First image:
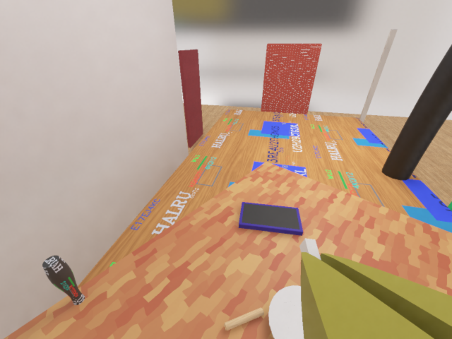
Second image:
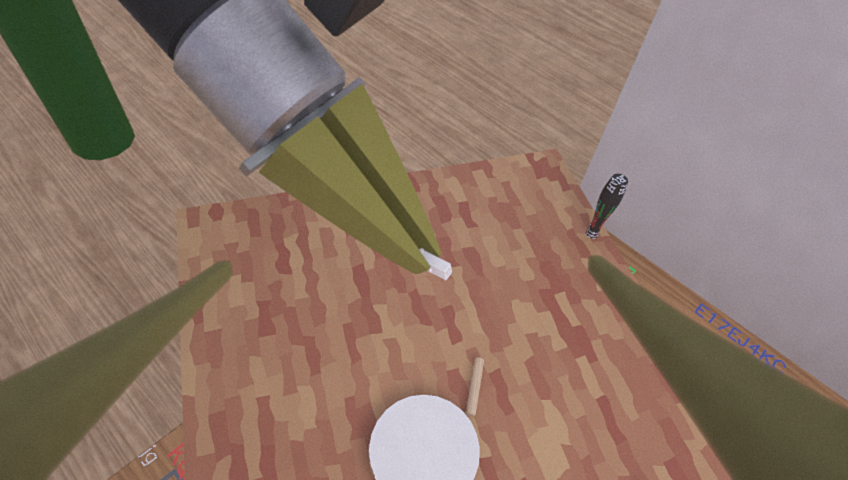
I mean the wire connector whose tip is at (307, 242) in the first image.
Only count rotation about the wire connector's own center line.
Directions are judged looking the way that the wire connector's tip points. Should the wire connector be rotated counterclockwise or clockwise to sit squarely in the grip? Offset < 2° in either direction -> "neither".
counterclockwise

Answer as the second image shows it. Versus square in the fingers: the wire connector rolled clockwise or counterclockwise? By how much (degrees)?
8.1° counterclockwise

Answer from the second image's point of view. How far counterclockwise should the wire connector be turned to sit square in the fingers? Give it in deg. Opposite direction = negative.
-8.1
